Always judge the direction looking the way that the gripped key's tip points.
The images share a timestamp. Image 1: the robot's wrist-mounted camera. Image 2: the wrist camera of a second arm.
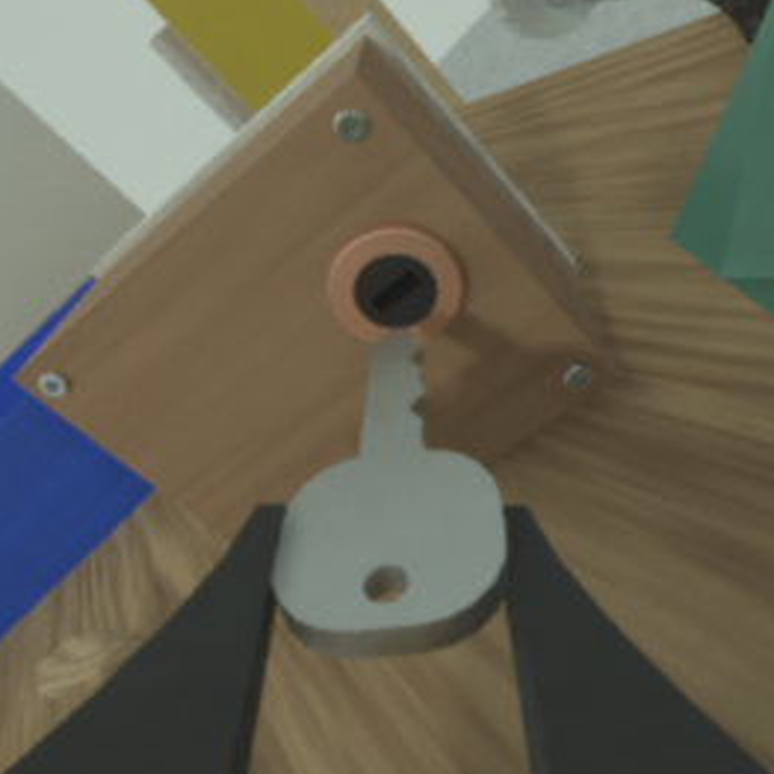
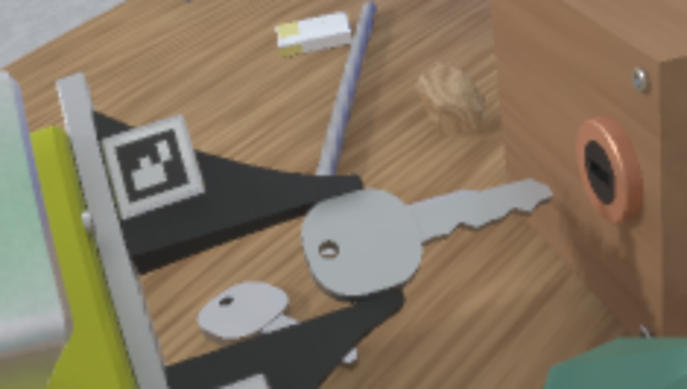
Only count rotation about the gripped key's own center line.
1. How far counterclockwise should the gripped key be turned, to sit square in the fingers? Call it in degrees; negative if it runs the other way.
-9.9
